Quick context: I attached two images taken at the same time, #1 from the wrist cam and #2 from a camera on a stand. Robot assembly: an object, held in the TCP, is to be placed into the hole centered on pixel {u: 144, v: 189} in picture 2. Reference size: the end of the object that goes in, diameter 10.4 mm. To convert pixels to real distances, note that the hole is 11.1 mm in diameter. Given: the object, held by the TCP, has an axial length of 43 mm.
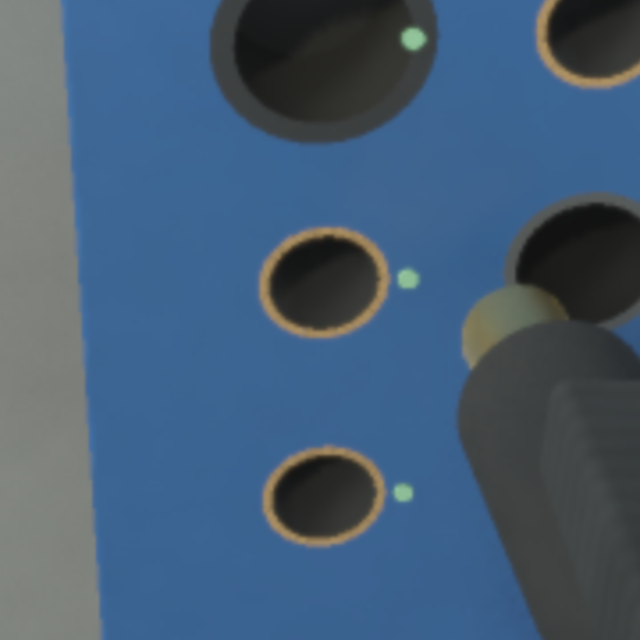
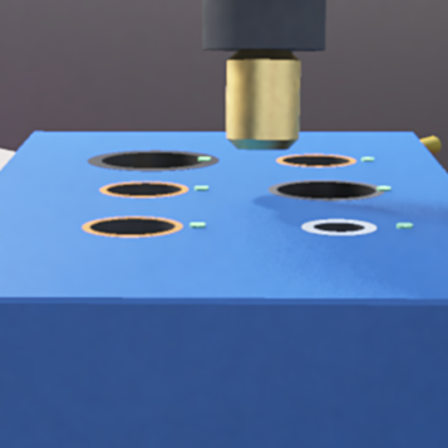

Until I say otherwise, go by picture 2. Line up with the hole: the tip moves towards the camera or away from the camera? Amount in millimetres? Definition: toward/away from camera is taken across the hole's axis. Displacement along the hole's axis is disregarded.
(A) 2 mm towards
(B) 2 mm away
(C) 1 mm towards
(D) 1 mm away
B
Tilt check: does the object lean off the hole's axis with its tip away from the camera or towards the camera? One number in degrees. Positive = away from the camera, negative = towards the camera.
-7
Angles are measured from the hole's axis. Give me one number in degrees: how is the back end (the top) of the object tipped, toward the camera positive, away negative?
-7°
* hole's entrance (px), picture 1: (324, 283)
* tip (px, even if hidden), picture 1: (510, 326)
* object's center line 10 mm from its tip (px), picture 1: (541, 385)
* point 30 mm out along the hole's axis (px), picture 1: (380, 509)
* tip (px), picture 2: (262, 149)
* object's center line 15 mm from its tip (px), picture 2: (263, 42)
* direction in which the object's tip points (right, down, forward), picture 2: [-0.01, 0.99, 0.13]
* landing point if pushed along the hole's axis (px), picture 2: (262, 192)
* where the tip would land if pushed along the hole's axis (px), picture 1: (494, 287)
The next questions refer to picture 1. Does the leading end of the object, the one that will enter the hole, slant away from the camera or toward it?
away
